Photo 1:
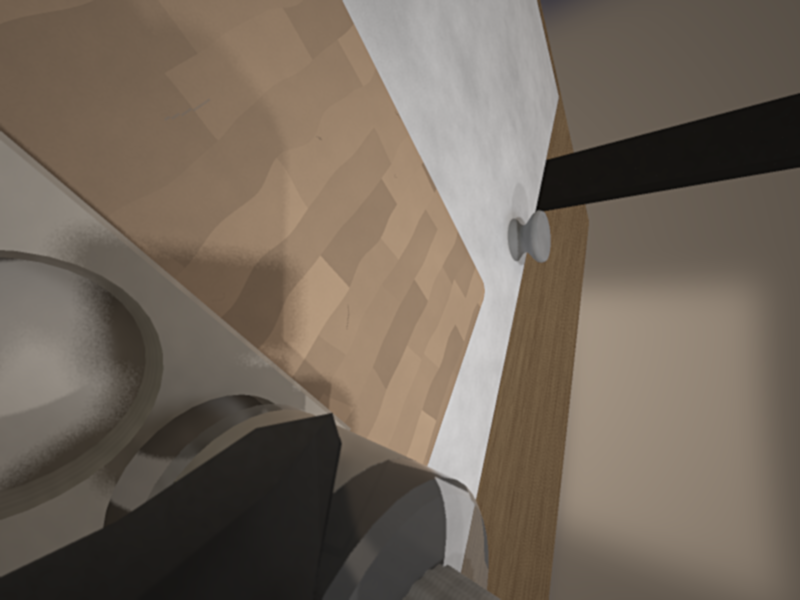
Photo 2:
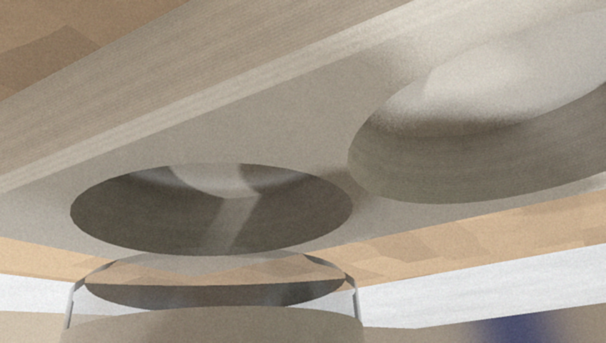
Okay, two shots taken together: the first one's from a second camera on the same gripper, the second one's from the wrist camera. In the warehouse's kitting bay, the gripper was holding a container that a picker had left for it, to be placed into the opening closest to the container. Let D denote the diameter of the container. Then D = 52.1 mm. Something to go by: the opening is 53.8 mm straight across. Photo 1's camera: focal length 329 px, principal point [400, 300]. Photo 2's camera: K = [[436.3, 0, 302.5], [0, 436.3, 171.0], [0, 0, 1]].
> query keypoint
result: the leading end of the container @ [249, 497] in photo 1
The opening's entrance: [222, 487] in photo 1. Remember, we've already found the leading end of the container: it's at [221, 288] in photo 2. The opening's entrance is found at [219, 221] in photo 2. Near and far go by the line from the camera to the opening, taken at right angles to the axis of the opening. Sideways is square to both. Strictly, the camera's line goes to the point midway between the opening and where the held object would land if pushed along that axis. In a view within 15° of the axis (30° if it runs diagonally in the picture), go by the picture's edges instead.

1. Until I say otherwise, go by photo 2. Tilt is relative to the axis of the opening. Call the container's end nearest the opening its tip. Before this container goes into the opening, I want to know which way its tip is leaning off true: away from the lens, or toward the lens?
Away from the lens

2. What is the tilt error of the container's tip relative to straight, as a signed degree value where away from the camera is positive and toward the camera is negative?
+4°

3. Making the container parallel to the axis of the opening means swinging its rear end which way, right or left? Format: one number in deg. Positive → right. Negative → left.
2

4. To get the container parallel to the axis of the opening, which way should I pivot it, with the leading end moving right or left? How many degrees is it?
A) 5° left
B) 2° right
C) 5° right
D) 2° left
D

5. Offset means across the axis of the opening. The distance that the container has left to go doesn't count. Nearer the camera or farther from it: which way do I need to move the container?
Nearer the camera.

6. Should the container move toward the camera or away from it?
toward
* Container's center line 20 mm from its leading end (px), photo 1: [286, 533]
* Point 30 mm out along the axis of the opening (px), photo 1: [277, 529]
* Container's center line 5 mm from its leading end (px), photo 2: [220, 314]
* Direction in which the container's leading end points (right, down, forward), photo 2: [-0.06, -0.88, 0.48]
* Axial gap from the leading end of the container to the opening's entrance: 12.8 mm
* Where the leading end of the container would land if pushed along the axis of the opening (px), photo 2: [221, 224]
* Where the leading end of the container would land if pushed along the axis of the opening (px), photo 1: [228, 482]

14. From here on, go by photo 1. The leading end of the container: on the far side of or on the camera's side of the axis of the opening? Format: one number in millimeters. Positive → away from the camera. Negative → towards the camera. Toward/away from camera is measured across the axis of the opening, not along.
0.7
